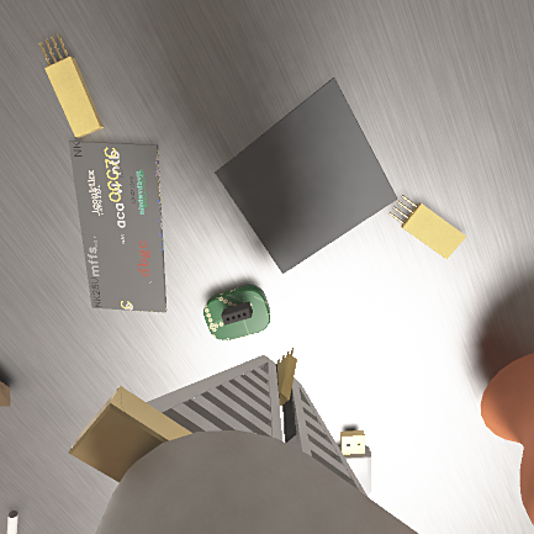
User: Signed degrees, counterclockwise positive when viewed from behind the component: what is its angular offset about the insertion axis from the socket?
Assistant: +30.7

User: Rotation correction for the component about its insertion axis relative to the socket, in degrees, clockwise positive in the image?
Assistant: +30.7

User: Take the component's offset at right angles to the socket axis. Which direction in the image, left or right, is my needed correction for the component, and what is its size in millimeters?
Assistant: Left, 21.8 mm

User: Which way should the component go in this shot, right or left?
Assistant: It should go left.

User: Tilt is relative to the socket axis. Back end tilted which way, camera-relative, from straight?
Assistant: Away from the camera.

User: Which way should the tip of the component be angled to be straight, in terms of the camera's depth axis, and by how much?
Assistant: Away from the camera, 5.8°

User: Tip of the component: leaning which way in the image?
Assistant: Right

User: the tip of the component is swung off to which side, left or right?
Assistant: right

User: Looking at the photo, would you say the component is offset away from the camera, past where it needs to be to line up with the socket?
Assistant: Yes

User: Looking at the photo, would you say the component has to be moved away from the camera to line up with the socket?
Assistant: No

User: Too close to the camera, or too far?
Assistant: Too far.
